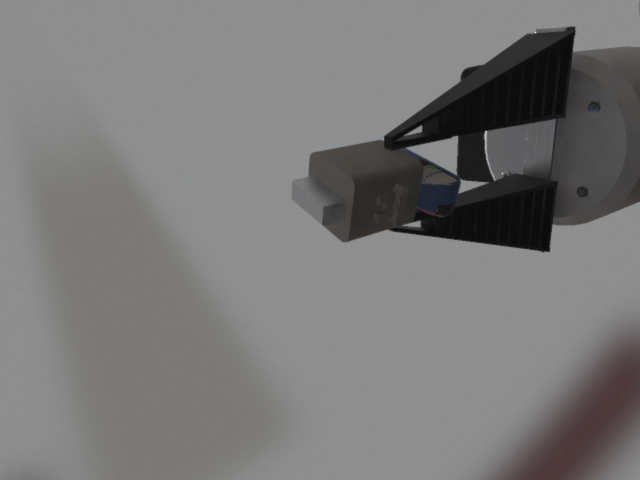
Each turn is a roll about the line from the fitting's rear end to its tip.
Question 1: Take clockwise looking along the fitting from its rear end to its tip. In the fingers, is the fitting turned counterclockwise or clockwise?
Counterclockwise
